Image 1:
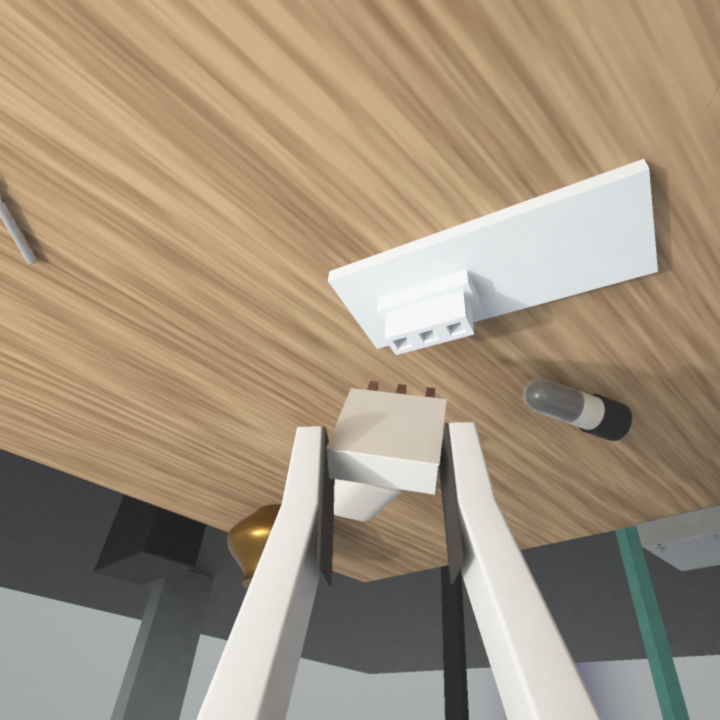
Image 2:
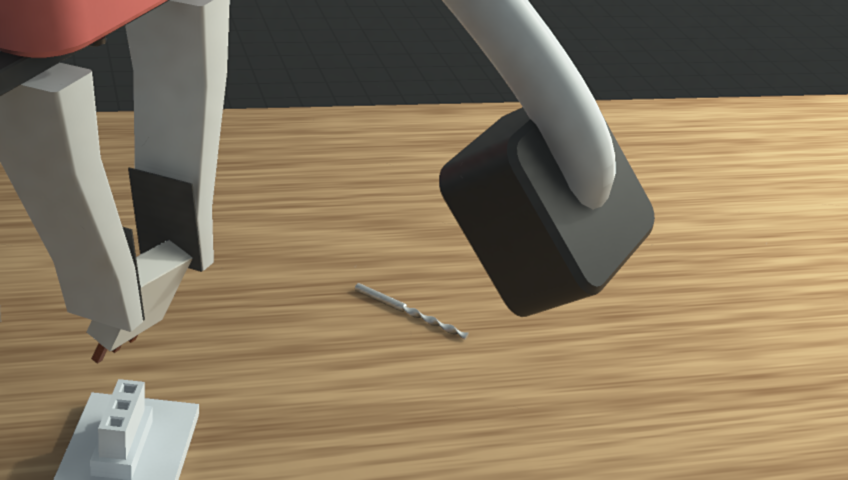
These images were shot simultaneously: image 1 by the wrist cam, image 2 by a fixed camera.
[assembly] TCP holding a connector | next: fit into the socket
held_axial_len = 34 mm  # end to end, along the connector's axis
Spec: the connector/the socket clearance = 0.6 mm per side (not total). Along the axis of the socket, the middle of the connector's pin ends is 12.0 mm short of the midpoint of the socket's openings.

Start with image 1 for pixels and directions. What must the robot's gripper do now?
Tilt the connector's tail end 6° right and 20° to the far side, pivoting on its tip. Twist it 24° counterclockwise, as seen from its tail end. Shift the connector 7 mm right and 8 mm to the near side. Then guide it straight in.
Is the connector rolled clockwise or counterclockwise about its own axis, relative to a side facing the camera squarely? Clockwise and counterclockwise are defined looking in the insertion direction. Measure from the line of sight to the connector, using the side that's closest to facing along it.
counterclockwise
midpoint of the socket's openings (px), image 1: (428,336)
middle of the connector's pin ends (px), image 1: (402,387)
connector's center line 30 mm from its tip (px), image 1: (384,459)
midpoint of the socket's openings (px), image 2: (121,404)
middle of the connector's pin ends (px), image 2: (113,349)
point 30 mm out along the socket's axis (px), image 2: (120,318)
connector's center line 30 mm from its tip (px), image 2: (150,273)
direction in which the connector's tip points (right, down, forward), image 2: [-0.45, 0.75, 0.49]
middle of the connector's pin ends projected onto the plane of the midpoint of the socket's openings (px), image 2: (114,382)
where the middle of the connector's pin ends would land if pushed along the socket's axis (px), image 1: (403,354)
